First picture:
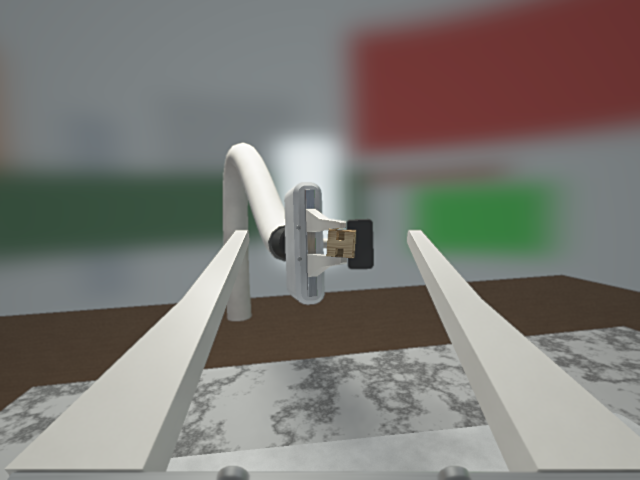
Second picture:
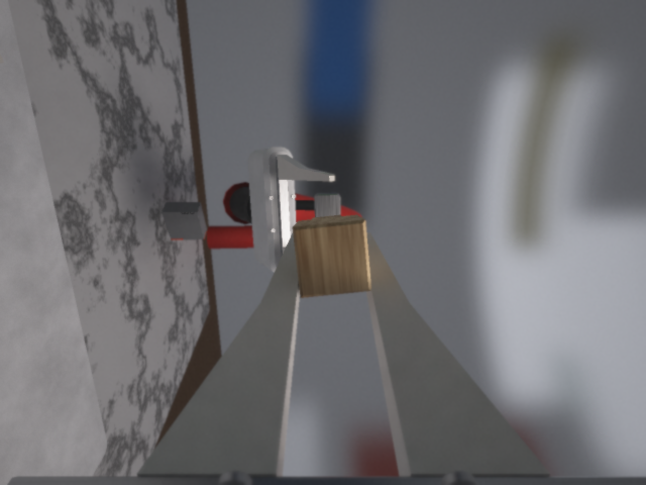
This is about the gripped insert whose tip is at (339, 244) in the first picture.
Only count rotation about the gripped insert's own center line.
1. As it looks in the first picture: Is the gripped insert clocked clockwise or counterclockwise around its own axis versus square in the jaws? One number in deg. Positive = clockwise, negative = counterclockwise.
6
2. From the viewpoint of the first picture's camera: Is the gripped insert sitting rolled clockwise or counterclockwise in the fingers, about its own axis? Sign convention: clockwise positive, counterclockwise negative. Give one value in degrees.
6
